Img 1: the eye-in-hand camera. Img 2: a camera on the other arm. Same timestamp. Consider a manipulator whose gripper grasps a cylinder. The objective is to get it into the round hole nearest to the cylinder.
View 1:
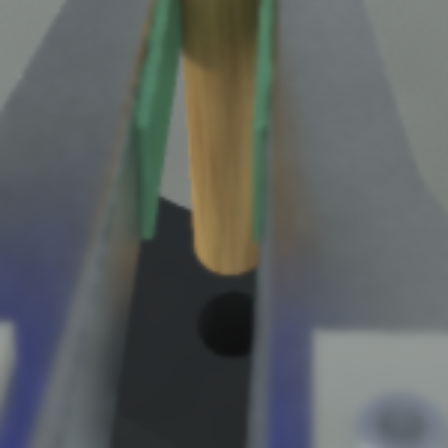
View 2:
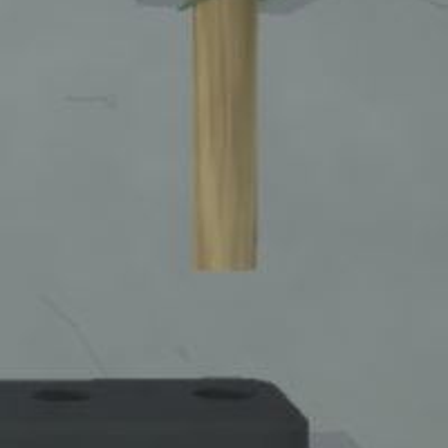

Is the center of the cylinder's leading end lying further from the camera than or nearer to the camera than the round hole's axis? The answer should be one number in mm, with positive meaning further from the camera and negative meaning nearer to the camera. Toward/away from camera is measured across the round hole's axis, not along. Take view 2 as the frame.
0
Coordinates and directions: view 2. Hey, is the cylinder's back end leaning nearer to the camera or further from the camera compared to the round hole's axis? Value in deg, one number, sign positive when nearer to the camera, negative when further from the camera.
0
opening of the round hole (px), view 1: [233, 322]
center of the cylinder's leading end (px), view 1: [230, 242]
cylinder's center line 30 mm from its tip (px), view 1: [224, 59]
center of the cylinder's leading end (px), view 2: [224, 268]
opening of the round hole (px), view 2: [224, 392]
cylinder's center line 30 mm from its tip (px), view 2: [225, 24]
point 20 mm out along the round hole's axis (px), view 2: [224, 234]
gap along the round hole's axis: 16 mm
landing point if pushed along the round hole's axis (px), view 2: [224, 392]
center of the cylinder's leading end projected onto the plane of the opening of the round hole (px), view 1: [233, 322]
